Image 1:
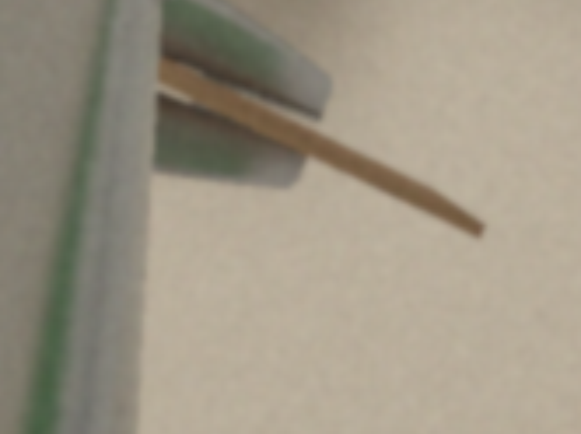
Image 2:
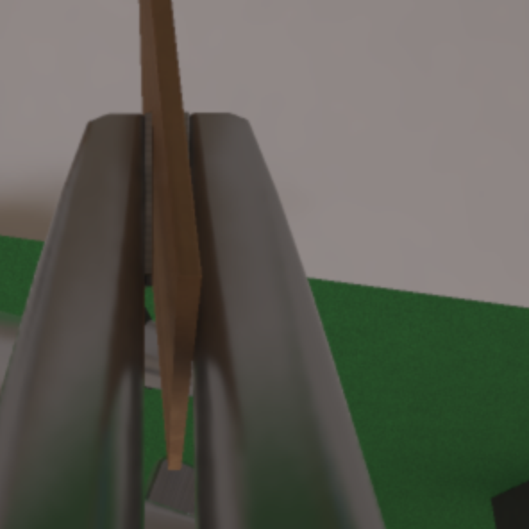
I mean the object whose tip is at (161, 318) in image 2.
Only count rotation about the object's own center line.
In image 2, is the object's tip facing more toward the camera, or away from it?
Away

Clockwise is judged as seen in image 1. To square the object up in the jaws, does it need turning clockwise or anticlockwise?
Anticlockwise

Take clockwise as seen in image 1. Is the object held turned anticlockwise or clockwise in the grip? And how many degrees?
4.6° clockwise
